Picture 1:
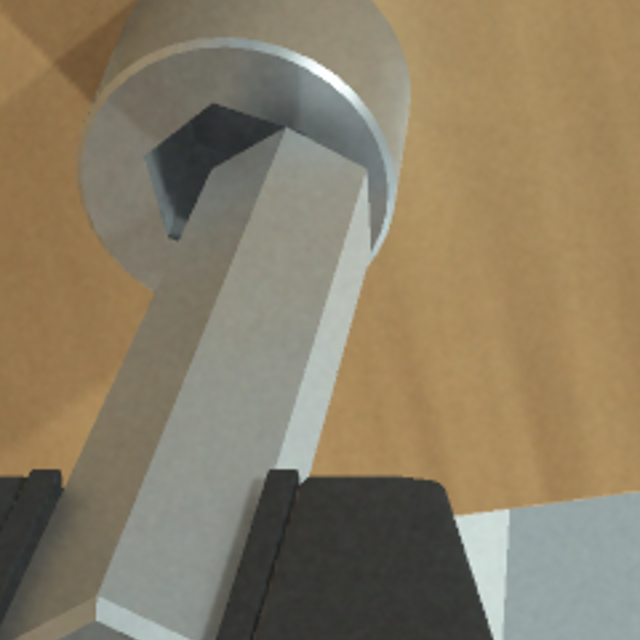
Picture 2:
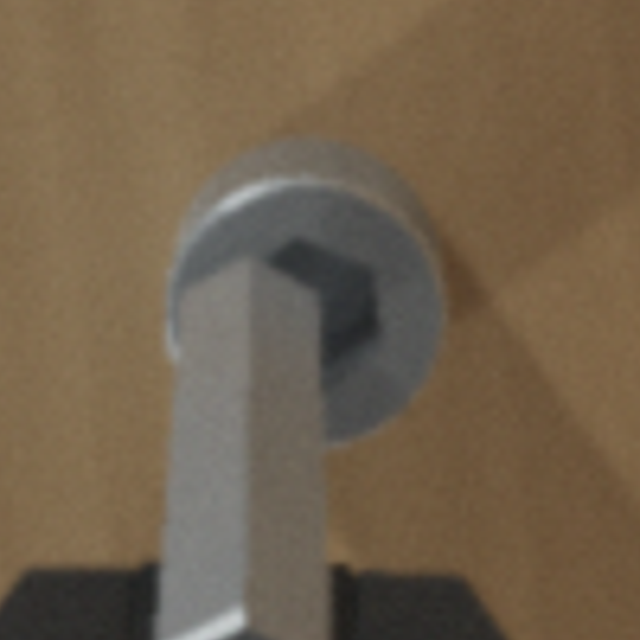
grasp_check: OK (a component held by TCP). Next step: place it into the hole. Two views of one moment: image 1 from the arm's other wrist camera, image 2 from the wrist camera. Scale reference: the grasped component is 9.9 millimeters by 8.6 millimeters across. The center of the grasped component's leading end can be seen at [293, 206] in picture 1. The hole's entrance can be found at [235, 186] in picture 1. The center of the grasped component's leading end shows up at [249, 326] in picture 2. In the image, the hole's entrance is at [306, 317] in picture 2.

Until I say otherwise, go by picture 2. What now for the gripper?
Tilt the component's tail end 7 degrees toward the top of the picture, pivoting on its leading end. Turn it 9 degrees counterclockwise, as seen from its tail end. Move the component 3.6 mm right. Then guide it straight in.
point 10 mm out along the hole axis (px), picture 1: [211, 273]
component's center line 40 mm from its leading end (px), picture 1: [162, 566]
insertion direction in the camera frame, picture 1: [-0.02, -0.52, 0.86]
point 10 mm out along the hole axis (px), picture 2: [305, 358]
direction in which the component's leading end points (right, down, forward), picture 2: [-0.01, -0.40, 0.92]
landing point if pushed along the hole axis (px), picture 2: [250, 316]
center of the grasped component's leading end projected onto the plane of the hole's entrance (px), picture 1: [298, 185]

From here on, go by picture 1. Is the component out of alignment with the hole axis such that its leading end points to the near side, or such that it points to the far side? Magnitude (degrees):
far side, 6 degrees
